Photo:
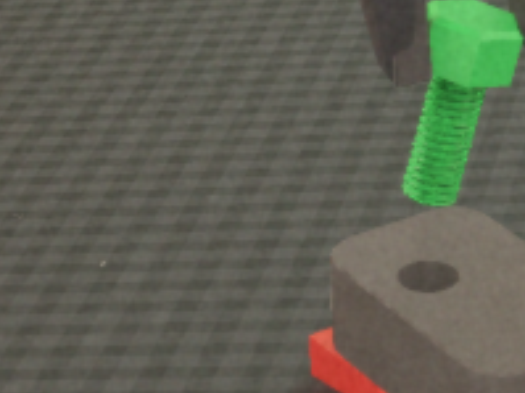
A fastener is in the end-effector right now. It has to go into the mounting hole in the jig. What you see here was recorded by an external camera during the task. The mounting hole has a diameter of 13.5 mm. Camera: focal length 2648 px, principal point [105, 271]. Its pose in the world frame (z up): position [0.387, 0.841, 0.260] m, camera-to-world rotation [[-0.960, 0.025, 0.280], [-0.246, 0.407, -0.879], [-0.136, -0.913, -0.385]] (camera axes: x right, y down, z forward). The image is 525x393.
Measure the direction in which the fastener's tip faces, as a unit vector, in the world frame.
[0.32, 0.01, -0.95]
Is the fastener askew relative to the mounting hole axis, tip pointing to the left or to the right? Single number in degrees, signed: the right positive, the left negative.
-14
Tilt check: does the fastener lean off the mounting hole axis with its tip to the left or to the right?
Left
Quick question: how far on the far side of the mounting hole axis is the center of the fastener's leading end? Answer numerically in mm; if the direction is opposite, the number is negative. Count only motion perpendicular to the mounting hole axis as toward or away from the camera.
-4.2
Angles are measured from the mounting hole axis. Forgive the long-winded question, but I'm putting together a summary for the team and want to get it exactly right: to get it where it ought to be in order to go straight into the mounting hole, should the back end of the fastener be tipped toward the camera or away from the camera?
Toward
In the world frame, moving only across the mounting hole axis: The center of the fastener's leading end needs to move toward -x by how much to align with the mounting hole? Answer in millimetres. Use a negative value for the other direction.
-0.8
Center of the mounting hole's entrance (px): [428, 276]
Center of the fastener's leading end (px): [428, 194]
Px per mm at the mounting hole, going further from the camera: 2.4
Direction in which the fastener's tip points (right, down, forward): [-0.18, 0.87, 0.45]
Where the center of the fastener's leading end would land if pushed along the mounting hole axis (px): [429, 286]
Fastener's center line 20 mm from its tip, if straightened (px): [428, 109]
